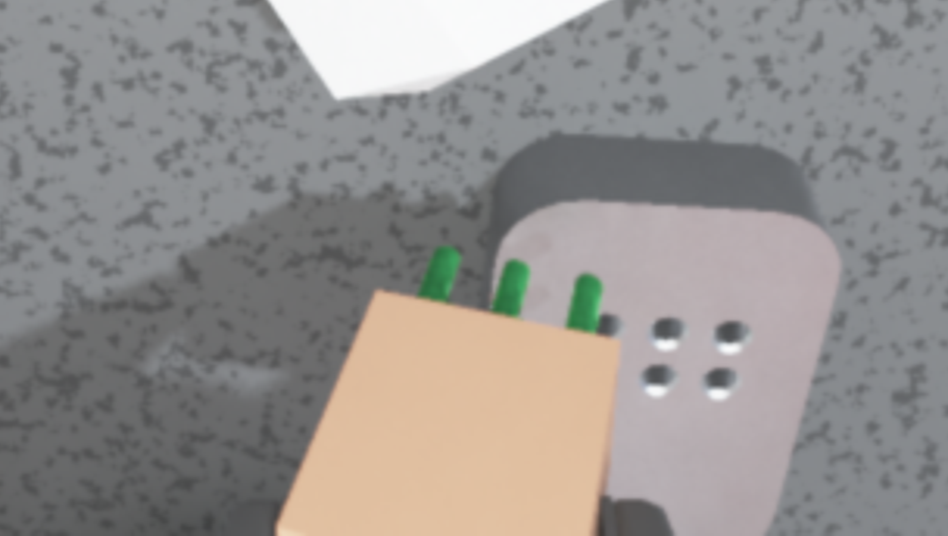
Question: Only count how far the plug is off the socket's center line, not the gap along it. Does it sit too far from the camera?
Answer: No.

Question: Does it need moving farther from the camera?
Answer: Yes.

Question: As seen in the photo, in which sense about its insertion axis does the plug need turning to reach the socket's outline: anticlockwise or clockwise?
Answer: clockwise

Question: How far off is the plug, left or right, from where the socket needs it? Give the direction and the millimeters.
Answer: 16.3 mm left

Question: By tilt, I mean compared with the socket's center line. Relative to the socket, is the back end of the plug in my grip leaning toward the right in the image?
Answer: No

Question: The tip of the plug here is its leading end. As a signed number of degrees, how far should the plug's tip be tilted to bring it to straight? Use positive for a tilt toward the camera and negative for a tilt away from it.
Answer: +4°

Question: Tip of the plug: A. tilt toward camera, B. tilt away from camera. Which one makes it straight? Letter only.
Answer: A

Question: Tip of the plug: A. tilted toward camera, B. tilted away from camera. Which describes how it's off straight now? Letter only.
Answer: B
